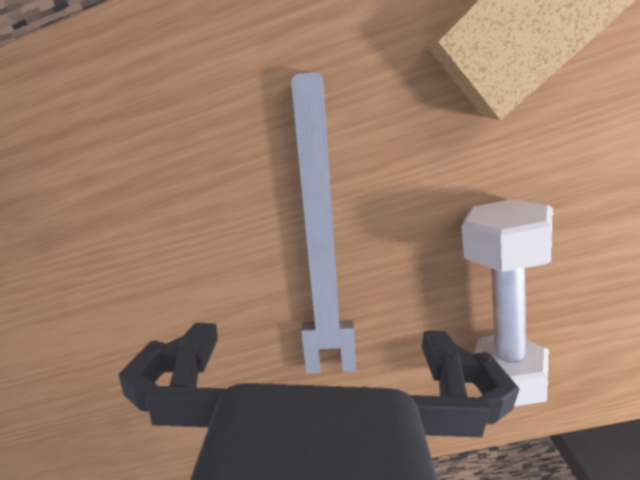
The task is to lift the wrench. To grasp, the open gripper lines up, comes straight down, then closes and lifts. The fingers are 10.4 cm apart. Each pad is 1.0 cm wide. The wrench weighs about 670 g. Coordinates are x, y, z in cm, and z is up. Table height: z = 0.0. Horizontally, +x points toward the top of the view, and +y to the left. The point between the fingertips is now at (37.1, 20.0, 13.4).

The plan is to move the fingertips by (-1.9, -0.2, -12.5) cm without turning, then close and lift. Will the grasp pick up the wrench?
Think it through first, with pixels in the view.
Open fingertips: (264, 257) and (386, 261)
Their height above the table: 0.9 cm
Way in: clear.
The fingers overlap it by 0.4 cm from their tips.
Width at the pads: 2.2 cm
Once gripped, the pads press on it about 5° from head-on.
Weight: about 670 g
Center of mass: (322, 258), 0.1 cm horizontally from the middle of where it's gripped
The pads can hold that.
Answer: Yes.

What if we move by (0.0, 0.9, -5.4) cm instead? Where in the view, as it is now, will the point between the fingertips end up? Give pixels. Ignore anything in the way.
(307, 281)

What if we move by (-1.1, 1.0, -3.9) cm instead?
(305, 309)
